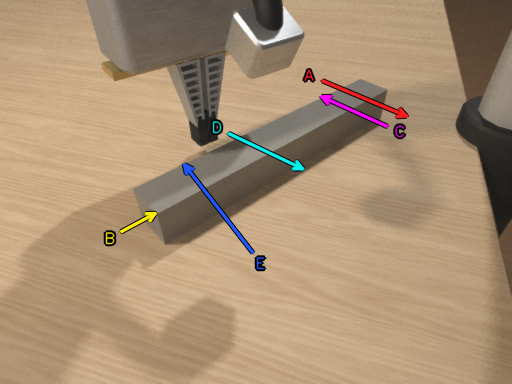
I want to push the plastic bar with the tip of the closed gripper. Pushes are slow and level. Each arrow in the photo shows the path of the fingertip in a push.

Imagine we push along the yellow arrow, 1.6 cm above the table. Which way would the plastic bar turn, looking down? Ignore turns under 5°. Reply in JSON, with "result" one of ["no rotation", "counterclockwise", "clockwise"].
{"result": "no rotation"}
